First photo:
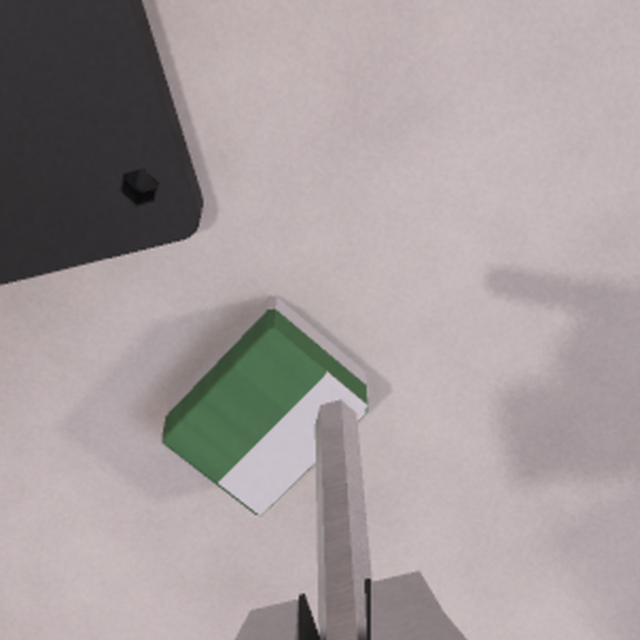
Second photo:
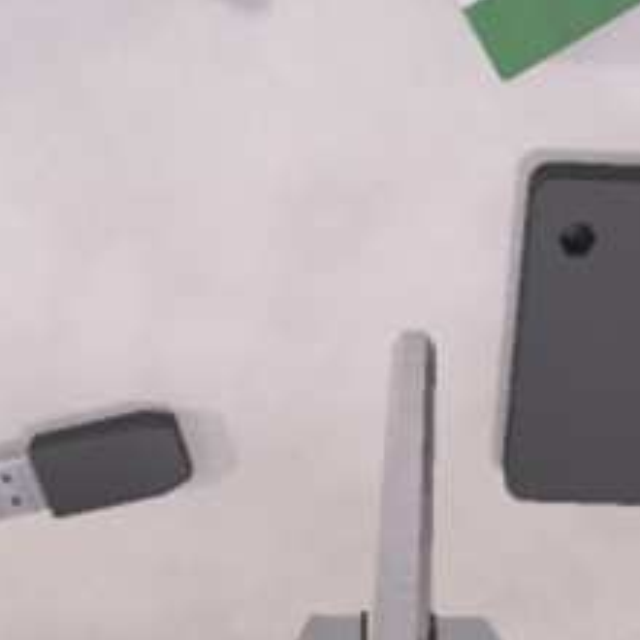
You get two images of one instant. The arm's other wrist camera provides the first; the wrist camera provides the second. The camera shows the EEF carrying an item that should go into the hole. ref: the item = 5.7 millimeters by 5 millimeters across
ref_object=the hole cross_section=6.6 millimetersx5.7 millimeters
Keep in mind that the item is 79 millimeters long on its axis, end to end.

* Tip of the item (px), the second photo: (413, 346)
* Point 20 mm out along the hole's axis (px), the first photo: (126, 225)
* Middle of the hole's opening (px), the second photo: (577, 240)
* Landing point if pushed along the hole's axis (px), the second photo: (402, 161)
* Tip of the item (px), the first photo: (335, 418)
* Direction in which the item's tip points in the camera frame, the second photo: [0.02, -0.59, 0.81]
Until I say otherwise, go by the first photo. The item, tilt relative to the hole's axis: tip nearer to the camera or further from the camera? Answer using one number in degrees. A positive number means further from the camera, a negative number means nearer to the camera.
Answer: 6
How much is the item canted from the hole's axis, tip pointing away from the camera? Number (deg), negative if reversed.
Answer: 6
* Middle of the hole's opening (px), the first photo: (139, 187)
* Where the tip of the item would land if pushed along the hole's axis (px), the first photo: (332, 212)
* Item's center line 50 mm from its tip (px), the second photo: (403, 587)
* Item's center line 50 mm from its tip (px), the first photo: (345, 587)
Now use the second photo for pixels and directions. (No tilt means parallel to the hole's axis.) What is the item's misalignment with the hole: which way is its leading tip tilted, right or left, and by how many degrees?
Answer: Right, 4 degrees
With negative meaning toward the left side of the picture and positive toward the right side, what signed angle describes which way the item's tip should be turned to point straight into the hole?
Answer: -4°
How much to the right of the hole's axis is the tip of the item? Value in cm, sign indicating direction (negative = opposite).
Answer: -2.71
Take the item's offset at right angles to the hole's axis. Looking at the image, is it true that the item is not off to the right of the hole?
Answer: Yes
